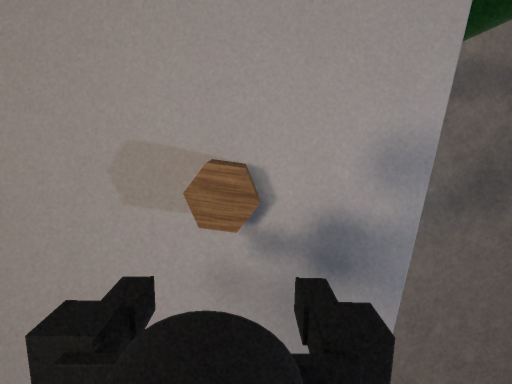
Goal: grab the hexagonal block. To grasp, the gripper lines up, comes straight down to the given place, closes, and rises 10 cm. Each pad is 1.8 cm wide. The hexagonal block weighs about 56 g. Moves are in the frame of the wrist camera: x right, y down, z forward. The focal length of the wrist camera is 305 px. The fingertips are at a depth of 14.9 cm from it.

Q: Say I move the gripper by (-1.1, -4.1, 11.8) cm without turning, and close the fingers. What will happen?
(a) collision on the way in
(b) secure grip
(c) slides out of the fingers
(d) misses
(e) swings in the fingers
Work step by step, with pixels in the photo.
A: Open fingertips: (187, 201) and (265, 202)
Their height above the table: 1.2 cm
Way in: clear.
The fingers overlap it by 2.7 cm from their tips.
Width at the pads: 5.8 cm
Once gripped, the pads press on it about 10° from head-on.
Weight: about 56 g
Center of mass: (223, 193), 0.8 cm horizontally from the middle of where it's gripped
The pads can hold that.
Answer: b
